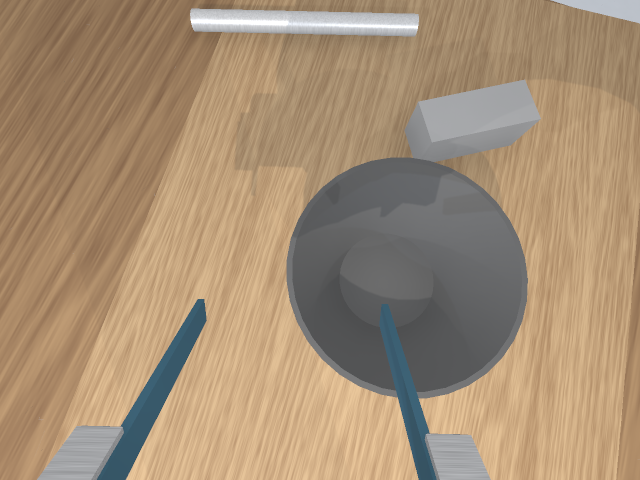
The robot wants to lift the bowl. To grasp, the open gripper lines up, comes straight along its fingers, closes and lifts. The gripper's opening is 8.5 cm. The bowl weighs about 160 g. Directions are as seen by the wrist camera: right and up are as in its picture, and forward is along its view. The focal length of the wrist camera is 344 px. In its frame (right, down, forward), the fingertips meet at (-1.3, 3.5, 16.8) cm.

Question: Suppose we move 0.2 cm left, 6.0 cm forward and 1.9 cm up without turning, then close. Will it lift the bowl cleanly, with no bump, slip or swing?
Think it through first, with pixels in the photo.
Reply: Open fingertips: (233, 262) and (361, 265)
Their height above the table: 4.5 cm
Way in: clear.
The fingers overlap it by 2.8 cm from their tips.
Width at the pads: 1.5 cm
Once gripped, the pads press on it about 20° from head-on.
Weight: about 160 g
Center of mass: (393, 275)
That's more twist than the pads can resist.
Answer: No.
